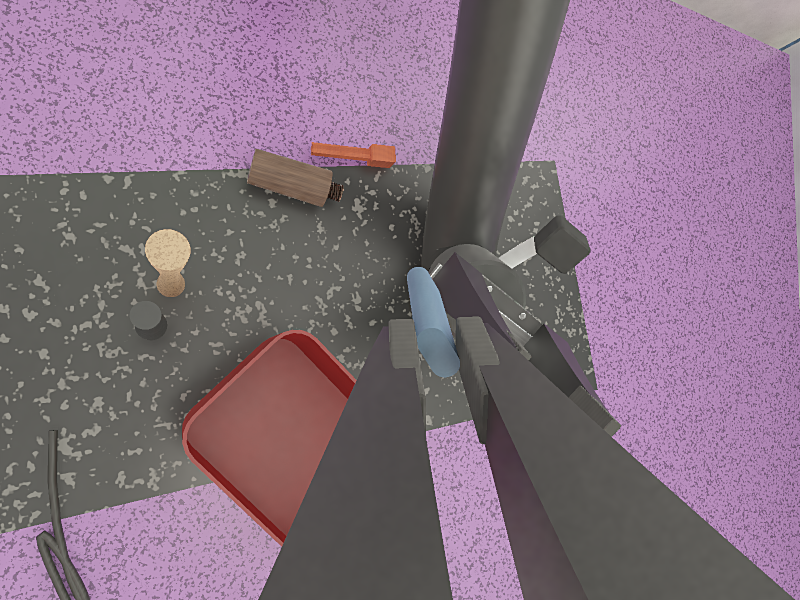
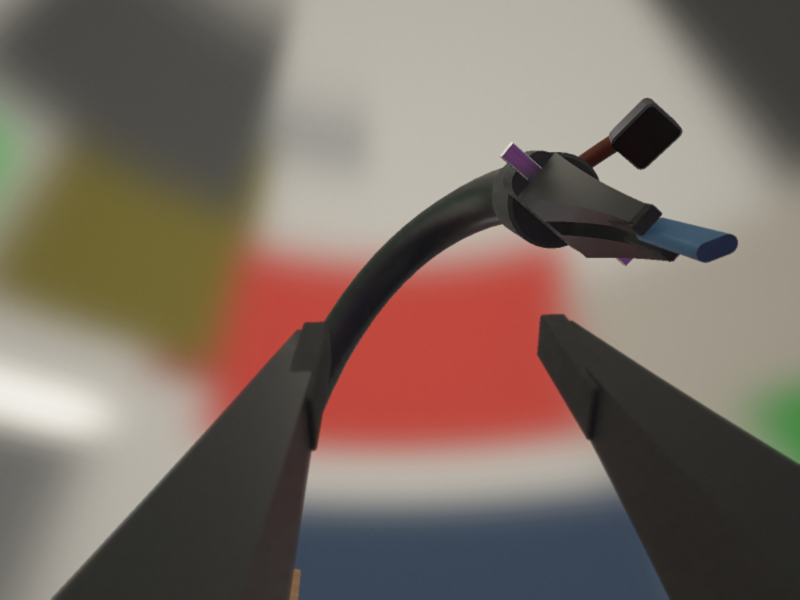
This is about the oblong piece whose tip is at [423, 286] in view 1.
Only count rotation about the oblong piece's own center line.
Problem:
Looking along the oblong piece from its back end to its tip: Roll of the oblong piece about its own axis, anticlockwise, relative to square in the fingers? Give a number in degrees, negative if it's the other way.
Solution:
29
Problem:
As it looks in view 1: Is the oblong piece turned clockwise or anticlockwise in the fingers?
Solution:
Anticlockwise
